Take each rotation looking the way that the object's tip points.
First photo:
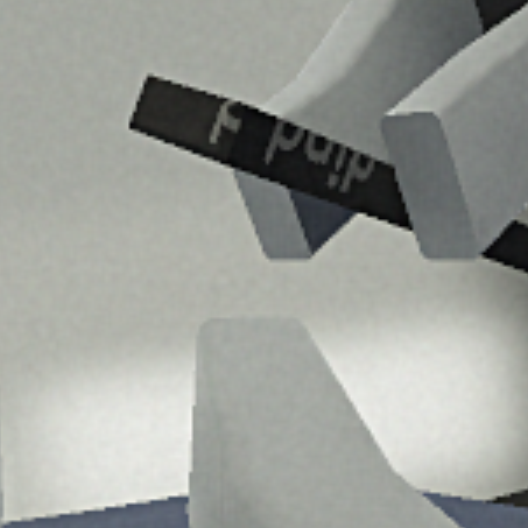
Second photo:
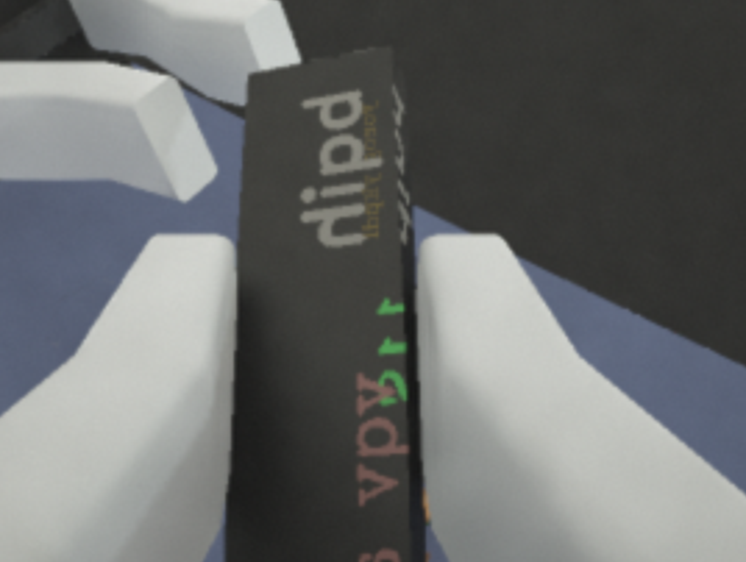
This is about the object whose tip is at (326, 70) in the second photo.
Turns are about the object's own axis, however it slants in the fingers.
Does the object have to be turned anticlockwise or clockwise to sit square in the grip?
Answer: clockwise
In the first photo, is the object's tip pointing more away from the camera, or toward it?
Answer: toward
